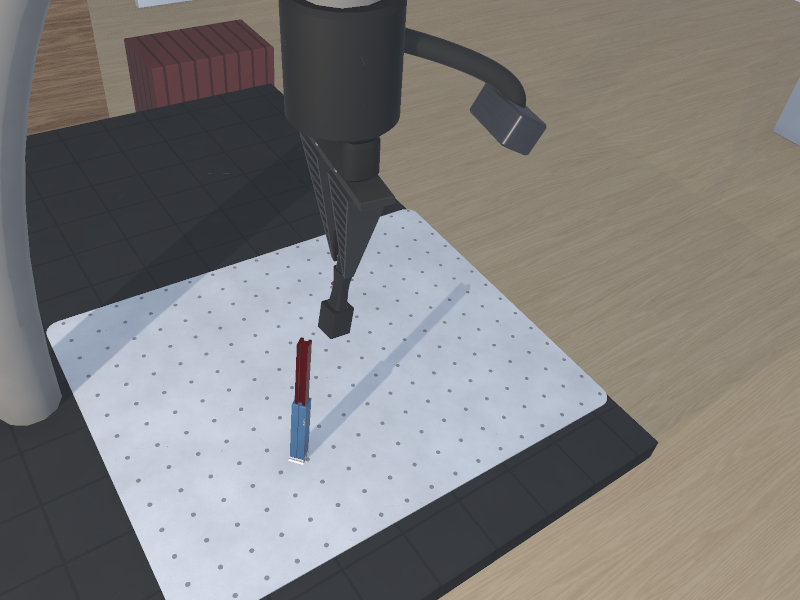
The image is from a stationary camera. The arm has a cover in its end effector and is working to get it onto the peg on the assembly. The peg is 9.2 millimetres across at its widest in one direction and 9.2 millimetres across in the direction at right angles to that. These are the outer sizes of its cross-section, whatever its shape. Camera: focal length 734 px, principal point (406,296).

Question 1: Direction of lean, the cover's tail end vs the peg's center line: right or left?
Right

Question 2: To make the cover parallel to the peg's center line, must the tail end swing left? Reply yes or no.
Yes

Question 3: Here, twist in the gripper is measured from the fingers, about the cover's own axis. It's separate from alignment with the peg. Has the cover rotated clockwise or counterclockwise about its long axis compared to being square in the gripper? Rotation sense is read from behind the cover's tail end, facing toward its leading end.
Counterclockwise

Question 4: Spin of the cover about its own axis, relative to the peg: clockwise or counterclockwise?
Clockwise

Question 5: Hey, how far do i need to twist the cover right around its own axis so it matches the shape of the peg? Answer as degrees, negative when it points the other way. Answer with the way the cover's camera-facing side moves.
+38

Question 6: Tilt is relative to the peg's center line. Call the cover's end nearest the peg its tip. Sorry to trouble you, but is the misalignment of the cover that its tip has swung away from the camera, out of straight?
No

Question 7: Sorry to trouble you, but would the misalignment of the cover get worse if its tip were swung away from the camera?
No

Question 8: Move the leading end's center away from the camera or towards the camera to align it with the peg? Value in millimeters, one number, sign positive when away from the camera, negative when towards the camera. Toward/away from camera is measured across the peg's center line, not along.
-11.0

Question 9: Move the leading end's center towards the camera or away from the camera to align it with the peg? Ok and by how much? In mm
Towards, 11.0 mm

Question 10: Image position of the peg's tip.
(304,342)

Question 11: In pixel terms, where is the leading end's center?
(333,329)

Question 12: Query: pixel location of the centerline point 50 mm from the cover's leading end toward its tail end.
(342,277)

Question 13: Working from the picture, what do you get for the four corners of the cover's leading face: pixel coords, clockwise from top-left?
(316,326), (336,319), (350,333), (330,339)

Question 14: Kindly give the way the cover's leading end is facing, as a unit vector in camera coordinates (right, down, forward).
[-0.18, 0.81, 0.56]

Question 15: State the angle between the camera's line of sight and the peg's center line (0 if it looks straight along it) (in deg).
47°

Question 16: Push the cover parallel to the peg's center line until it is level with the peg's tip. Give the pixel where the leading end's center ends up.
(333,334)
